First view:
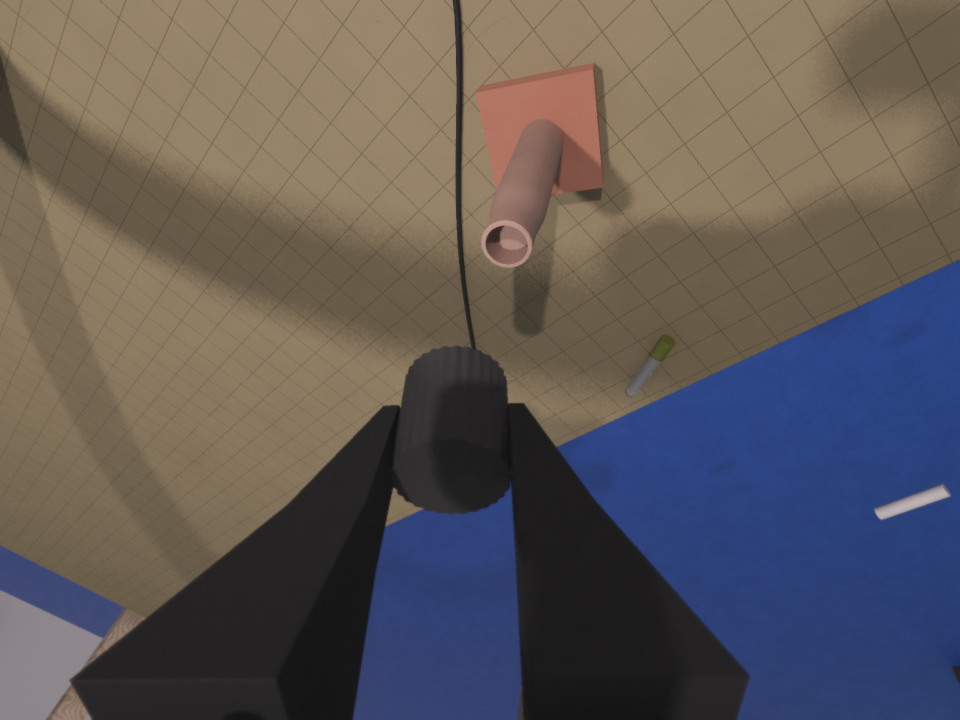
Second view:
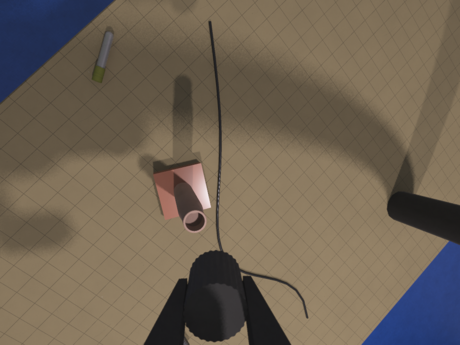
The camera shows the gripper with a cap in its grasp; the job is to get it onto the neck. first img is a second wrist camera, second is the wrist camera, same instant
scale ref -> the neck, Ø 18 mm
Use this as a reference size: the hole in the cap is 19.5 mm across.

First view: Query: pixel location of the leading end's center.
(456, 385)

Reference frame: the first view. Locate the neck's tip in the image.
(506, 245)

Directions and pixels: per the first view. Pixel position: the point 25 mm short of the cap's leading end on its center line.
(451, 468)

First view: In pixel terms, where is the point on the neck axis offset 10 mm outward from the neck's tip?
(501, 259)

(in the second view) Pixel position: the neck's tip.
(195, 221)

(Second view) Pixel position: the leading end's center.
(215, 273)

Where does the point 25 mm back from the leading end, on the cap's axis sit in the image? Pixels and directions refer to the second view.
(215, 308)

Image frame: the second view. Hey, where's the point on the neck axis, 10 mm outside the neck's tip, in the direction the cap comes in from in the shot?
(196, 226)

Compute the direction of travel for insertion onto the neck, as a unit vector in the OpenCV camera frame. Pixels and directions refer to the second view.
[-0.26, -0.14, 0.96]

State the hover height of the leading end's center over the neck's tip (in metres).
0.0732 m

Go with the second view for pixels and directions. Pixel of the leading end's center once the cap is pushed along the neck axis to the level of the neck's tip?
(195, 223)

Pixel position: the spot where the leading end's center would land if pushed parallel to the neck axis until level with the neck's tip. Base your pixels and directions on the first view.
(505, 241)

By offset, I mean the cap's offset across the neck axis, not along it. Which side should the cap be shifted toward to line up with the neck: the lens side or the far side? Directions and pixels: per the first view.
the far side

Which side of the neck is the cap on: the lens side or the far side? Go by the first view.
the lens side

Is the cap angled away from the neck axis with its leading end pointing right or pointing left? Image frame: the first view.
Left

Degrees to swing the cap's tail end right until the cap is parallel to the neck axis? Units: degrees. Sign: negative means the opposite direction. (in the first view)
-10.8

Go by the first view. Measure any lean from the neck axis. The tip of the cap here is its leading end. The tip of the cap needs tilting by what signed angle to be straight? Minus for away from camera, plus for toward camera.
+3.1°

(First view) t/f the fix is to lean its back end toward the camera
false
